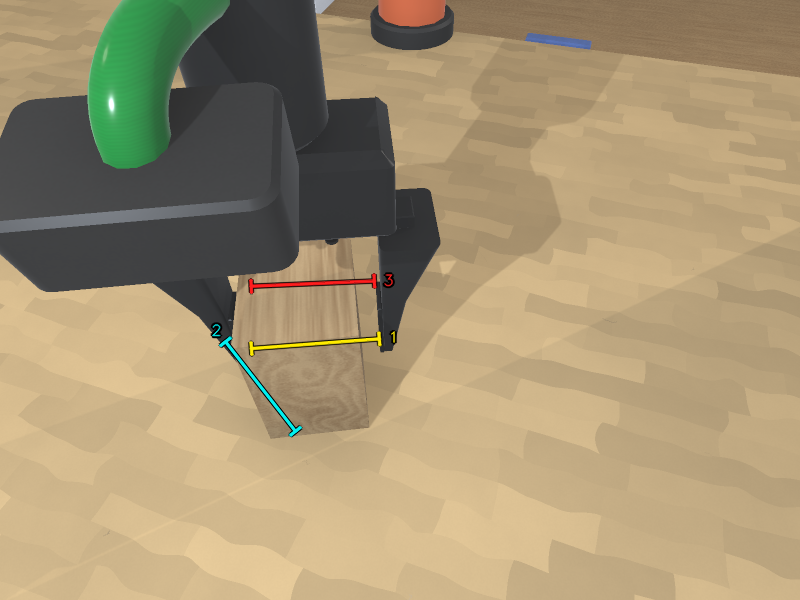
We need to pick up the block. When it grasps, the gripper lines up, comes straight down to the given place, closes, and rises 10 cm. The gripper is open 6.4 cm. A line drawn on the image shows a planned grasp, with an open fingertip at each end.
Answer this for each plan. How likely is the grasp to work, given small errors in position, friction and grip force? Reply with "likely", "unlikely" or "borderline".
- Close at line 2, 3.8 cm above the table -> unlikely
